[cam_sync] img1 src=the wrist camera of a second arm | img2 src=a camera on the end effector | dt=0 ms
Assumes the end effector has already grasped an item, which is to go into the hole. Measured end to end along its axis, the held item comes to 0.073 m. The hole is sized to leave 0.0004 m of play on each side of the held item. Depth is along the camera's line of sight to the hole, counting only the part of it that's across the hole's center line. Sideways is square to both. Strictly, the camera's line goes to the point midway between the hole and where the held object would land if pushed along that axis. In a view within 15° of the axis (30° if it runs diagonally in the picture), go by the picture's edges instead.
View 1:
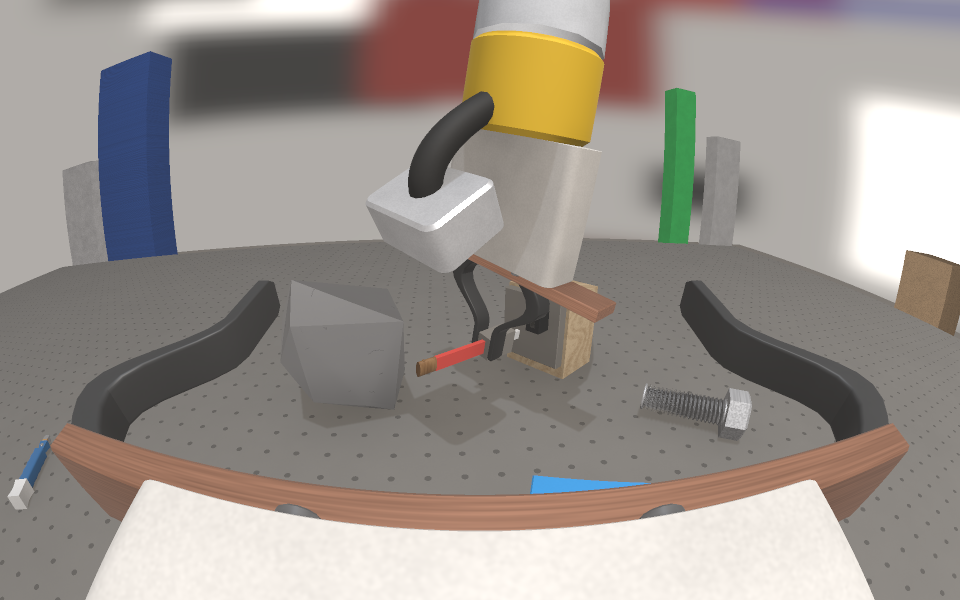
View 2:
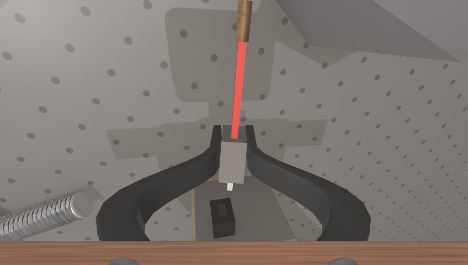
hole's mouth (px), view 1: (532, 322)
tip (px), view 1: (518, 333)
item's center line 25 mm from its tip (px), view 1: (488, 344)
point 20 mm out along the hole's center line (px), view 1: (511, 331)
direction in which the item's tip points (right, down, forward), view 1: [0.75, -0.20, 0.63]
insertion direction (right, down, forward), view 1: [0.70, -0.22, 0.68]
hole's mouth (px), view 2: (221, 210)
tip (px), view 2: (229, 186)
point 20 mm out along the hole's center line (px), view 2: (220, 177)
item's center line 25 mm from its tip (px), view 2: (233, 141)
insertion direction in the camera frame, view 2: [0.00, 0.86, 0.51]
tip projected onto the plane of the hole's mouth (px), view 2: (229, 197)
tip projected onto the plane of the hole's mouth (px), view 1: (525, 330)
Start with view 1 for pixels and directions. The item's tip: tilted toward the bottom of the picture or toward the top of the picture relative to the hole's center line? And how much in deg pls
2° down
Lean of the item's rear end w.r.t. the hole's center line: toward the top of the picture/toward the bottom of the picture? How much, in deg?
2° up
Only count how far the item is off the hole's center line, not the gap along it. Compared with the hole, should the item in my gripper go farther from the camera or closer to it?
It should go closer to the camera.
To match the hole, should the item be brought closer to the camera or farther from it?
Closer
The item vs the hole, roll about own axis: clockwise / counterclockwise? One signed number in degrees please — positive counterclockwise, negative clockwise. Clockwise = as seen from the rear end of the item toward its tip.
-11
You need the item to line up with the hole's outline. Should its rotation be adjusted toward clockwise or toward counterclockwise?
It should be adjusted toward counterclockwise.
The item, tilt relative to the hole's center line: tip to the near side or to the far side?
near side
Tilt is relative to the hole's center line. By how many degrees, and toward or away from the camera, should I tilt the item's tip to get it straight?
4 degrees, away from the camera.
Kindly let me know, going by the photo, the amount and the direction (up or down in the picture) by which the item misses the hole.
Down, 2.7 mm
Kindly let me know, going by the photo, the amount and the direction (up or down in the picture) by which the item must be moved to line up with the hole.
Up, 2.7 mm
